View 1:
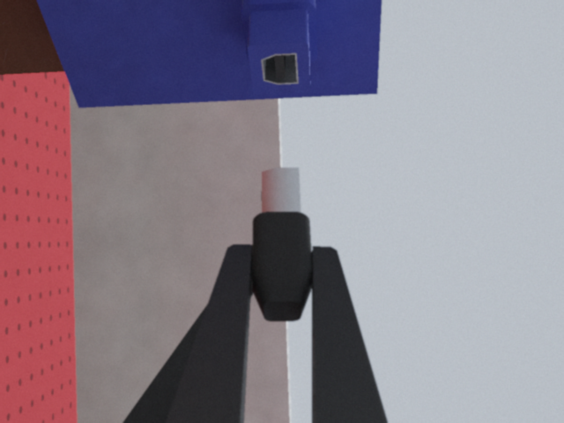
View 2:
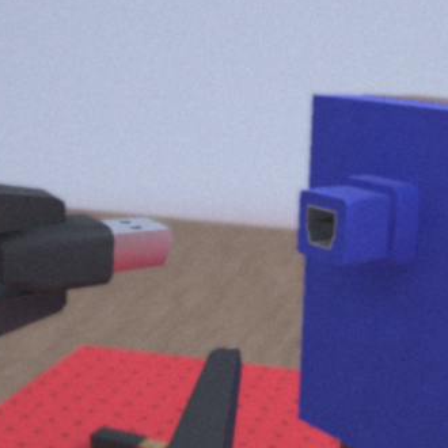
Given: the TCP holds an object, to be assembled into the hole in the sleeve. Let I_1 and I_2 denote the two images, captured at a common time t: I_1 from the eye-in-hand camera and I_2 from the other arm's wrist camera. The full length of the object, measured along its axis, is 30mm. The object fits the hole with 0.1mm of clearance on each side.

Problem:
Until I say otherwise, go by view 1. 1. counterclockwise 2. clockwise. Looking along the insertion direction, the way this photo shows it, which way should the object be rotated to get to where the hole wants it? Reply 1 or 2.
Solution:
1
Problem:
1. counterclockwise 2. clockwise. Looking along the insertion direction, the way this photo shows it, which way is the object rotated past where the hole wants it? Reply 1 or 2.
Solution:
2
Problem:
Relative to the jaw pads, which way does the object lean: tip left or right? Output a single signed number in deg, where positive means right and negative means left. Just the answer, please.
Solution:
-2
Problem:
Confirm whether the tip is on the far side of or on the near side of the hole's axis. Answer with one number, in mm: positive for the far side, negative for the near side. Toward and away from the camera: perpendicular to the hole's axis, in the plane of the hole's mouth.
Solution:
-3
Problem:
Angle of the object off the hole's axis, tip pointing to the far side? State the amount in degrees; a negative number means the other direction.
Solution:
-2
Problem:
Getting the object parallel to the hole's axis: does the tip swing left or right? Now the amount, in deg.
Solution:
1° right
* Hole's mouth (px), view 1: (279, 69)
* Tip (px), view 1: (280, 179)
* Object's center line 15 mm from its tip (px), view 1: (281, 241)
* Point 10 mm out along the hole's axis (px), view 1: (279, 97)
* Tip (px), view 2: (157, 241)
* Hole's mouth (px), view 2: (320, 227)
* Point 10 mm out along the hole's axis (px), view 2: (284, 232)
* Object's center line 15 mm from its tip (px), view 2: (81, 250)
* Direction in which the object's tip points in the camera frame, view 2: [0.69, -0.16, 0.71]
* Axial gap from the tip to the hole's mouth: 37 mm
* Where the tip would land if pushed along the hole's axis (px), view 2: (312, 222)
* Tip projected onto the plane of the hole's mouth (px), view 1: (281, 60)
